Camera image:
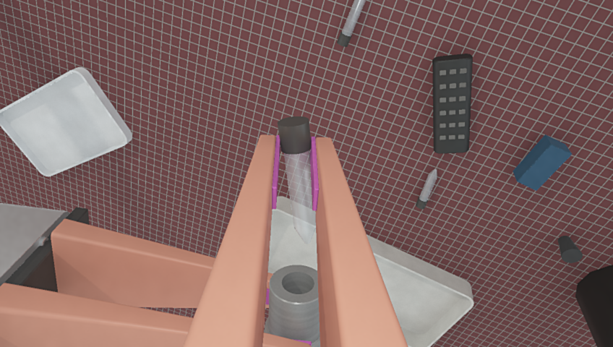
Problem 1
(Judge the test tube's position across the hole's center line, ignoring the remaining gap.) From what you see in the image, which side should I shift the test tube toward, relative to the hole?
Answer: The left

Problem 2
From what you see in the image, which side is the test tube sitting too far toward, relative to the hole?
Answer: The right

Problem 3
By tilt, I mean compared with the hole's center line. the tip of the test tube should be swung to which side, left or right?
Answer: left

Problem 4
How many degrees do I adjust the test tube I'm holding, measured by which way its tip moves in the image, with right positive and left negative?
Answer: -9°

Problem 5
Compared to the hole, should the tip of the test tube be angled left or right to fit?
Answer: Left.

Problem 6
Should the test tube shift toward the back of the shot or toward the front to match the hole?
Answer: Toward the front

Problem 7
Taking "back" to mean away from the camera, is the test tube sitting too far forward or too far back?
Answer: too far back

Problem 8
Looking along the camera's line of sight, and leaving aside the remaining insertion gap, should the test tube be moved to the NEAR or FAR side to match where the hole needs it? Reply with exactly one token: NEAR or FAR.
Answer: NEAR
